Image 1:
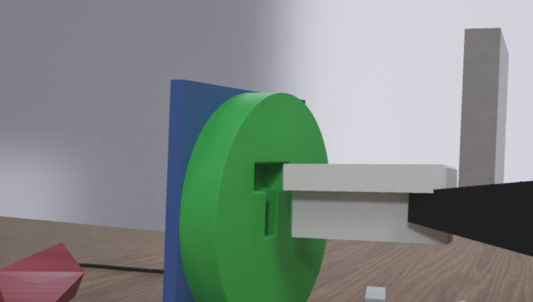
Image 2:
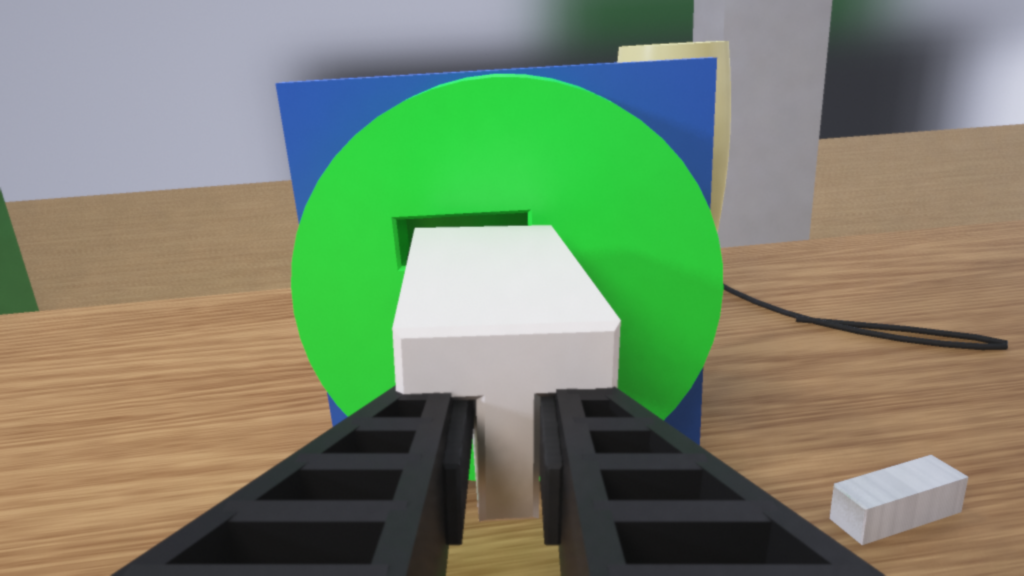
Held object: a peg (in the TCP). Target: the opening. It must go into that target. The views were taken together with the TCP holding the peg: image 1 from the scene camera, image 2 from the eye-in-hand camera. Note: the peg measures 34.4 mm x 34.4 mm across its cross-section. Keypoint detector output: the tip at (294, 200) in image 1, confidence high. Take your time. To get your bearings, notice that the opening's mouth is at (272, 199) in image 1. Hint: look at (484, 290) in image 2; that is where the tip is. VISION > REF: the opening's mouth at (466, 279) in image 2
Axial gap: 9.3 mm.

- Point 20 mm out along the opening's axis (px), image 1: (309, 203)
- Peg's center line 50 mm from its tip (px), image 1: (396, 203)
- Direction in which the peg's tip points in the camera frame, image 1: [-0.92, 0.00, 0.40]
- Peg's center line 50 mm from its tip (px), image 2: (498, 367)
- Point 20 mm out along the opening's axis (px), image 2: (461, 306)
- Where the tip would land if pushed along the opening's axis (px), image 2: (485, 278)
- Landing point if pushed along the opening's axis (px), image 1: (277, 199)
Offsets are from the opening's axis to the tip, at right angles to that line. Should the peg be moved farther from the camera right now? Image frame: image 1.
No
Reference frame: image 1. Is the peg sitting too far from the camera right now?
Yes
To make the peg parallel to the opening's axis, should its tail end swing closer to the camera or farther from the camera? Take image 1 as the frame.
Closer
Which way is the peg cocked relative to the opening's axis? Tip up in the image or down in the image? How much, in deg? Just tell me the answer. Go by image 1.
Down, 3°
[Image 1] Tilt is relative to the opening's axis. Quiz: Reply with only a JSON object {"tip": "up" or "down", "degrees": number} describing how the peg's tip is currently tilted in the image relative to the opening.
{"tip": "down", "degrees": 3}
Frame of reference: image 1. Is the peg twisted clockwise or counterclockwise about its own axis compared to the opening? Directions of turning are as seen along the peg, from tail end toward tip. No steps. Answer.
Clockwise
